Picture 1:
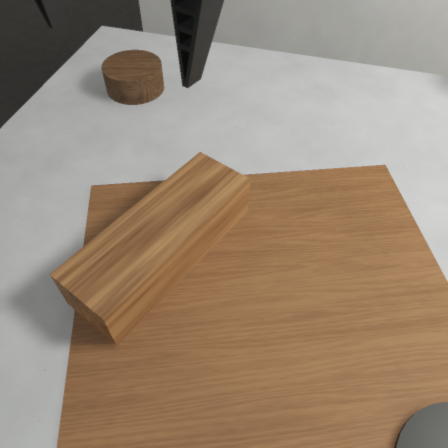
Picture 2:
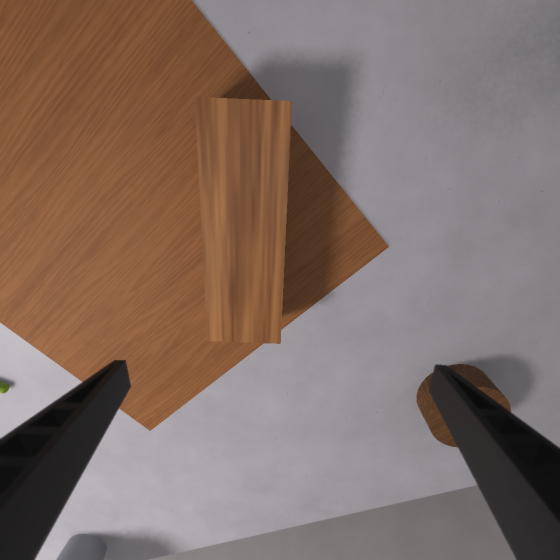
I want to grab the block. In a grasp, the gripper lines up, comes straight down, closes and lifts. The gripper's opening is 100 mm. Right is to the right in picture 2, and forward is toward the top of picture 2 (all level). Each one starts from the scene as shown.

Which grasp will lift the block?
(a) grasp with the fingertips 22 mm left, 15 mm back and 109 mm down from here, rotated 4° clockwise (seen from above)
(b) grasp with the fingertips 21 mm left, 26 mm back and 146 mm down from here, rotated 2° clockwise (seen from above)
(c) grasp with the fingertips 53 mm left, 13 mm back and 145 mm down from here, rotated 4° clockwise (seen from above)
(b)

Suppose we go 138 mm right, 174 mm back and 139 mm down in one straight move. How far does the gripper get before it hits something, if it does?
About 246 mm

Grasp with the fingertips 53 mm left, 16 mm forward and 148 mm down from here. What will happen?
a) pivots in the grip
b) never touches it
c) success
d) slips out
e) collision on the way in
e

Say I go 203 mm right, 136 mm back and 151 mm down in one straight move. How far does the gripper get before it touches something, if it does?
About 262 mm

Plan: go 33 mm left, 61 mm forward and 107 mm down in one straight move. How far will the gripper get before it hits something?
All the way

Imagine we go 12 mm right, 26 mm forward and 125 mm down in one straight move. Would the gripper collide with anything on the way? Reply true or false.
true
